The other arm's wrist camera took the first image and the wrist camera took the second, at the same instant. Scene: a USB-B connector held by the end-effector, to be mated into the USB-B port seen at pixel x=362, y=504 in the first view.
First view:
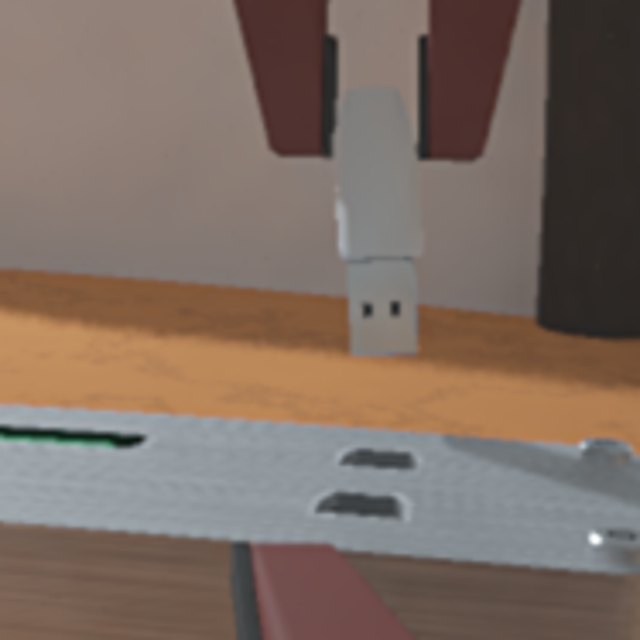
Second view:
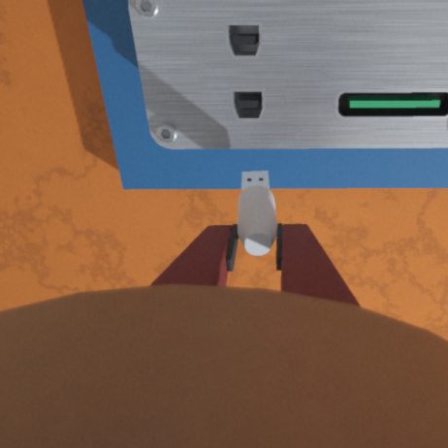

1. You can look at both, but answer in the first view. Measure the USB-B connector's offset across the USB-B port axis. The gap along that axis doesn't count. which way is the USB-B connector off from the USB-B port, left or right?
right
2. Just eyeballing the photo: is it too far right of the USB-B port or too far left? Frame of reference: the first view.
It's too far right.
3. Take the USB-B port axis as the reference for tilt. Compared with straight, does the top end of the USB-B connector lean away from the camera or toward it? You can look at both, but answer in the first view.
away
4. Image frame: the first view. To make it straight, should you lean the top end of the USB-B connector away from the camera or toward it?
toward
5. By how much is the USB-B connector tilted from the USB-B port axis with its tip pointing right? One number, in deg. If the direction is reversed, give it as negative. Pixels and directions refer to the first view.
5.2
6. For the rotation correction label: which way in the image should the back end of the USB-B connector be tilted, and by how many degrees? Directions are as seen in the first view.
Right, 5.2°
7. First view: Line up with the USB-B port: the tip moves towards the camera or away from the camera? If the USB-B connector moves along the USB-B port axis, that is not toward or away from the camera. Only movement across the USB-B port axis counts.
towards
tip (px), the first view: (386, 353)
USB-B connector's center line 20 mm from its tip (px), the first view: (378, 194)
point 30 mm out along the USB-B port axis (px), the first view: (374, 209)
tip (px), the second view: (255, 181)
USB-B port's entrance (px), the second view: (244, 40)
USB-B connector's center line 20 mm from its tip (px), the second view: (257, 215)
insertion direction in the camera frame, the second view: [-0.01, -0.48, 0.88]
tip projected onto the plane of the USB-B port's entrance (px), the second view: (257, 172)
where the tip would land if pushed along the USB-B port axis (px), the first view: (383, 414)
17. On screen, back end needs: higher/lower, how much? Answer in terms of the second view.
Higher, 6.7°
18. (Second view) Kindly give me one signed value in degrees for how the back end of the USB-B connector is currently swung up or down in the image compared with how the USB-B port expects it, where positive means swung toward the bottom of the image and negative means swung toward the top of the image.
+6.7°
